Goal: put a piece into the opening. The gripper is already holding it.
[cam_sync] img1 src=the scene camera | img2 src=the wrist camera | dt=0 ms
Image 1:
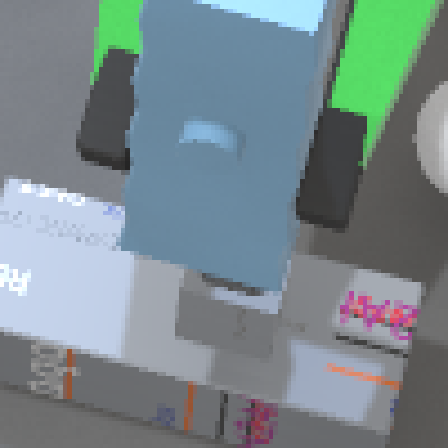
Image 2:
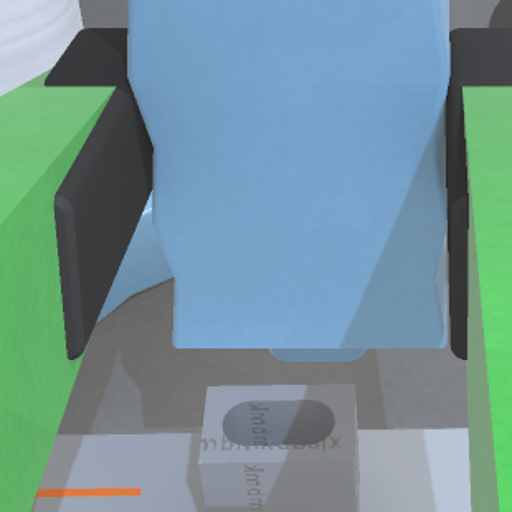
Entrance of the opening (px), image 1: [235, 274]
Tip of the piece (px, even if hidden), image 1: [207, 255]
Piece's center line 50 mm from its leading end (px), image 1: [229, 89]
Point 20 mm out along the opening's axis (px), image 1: [244, 212]
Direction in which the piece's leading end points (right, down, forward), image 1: [-0.05, 0.62, 0.79]
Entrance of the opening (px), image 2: [278, 422]
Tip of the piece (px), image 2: [318, 345]
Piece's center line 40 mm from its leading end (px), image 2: [295, 34]
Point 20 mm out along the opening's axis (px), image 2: [265, 292]
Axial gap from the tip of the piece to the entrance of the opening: 8.9 mm
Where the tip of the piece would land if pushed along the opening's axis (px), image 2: [322, 401]
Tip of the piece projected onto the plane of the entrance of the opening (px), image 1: [204, 282]
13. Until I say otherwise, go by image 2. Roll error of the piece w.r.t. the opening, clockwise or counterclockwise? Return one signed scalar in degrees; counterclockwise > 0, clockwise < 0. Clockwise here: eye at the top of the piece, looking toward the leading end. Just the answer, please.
-1
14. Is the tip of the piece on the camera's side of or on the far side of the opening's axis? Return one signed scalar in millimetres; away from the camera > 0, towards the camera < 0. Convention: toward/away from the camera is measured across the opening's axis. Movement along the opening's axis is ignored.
+2.1
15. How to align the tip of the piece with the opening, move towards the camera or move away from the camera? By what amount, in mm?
Towards, 2.1 mm
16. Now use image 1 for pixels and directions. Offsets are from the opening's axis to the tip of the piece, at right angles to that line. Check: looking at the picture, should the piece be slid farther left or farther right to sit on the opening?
Farther right
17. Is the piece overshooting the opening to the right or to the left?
left
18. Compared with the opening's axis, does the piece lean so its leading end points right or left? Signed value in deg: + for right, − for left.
0
